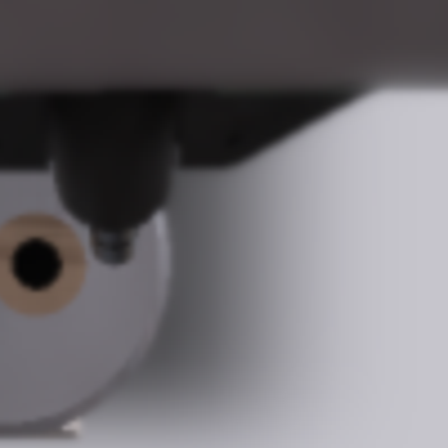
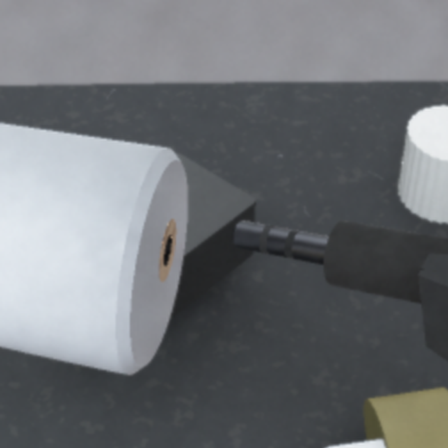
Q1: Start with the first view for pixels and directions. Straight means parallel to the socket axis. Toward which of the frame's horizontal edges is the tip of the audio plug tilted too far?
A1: Toward the bottom edge

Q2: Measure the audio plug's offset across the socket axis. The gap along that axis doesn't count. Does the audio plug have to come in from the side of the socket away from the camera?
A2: Yes

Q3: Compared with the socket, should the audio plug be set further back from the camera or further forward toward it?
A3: Further forward

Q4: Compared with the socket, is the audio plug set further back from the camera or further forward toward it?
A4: Further back

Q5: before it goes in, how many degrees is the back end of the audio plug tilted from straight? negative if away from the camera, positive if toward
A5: +12°
